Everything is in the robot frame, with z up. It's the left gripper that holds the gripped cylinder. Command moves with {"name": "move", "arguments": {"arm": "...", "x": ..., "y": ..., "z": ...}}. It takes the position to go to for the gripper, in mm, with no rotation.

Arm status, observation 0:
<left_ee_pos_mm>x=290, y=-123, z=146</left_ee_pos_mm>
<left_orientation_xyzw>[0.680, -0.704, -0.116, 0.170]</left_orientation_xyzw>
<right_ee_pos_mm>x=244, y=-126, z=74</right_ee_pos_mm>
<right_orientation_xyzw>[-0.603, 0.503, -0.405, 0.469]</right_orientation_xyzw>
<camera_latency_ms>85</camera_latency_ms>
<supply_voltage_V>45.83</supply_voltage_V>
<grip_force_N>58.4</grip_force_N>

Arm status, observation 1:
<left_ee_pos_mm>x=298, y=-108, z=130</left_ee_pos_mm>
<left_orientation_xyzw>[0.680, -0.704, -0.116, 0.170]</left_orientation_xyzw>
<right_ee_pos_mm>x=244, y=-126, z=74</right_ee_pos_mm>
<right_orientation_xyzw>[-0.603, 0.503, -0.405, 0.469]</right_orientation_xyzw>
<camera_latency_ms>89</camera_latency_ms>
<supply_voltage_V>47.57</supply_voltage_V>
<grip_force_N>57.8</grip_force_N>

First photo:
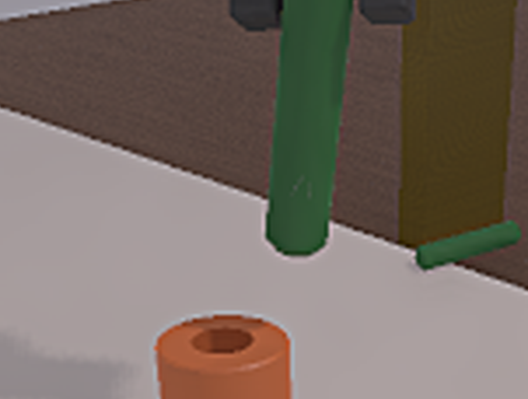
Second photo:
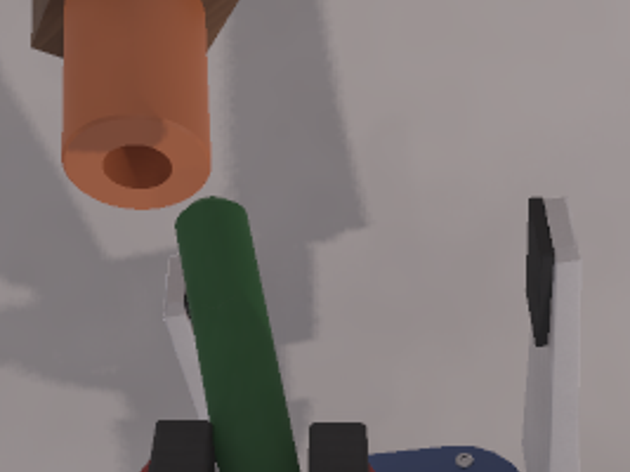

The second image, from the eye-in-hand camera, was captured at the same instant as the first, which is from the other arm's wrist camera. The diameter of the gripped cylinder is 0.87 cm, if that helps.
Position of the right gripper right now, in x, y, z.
x=244, y=-126, z=74
